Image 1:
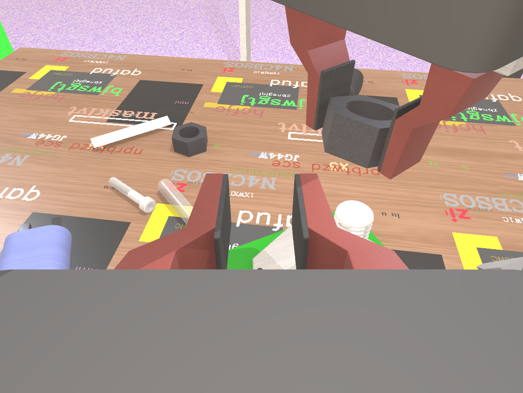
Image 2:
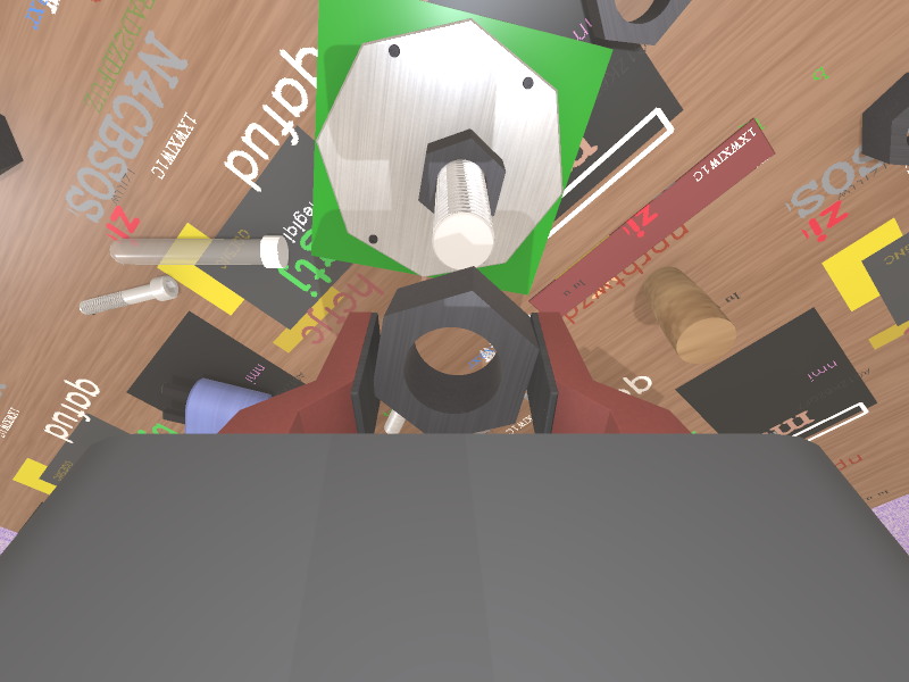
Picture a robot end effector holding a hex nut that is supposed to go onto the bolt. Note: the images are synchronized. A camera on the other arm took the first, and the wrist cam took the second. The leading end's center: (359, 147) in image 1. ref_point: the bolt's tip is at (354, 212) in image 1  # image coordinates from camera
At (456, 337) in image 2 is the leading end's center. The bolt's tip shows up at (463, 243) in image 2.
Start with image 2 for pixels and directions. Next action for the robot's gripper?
Swing the hex nut's rear end 3° right and 10° farther from the camera, pivoting on its leading end. Move the hex nut 2.4 mm right and 5.7 mm closer to the camera. Then guide it straight on.
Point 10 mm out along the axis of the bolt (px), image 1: (358, 198)
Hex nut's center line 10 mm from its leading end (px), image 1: (366, 126)
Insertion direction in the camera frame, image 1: [-0.01, 0.73, 0.69]
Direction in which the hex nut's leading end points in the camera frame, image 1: [-0.12, 0.82, 0.56]
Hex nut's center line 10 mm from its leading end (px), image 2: (454, 357)
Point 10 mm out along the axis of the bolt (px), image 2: (463, 257)
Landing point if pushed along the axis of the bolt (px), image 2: (456, 260)
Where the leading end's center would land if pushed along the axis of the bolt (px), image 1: (343, 214)

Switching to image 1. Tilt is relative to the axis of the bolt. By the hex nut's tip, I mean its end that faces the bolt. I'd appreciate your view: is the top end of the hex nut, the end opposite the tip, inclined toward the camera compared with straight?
No

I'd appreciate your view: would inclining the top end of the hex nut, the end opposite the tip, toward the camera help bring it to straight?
Yes

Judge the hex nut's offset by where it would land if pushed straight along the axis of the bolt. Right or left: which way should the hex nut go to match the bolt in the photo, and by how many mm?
Right, 5.0 mm

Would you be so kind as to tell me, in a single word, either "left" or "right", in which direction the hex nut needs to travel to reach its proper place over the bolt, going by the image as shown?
right
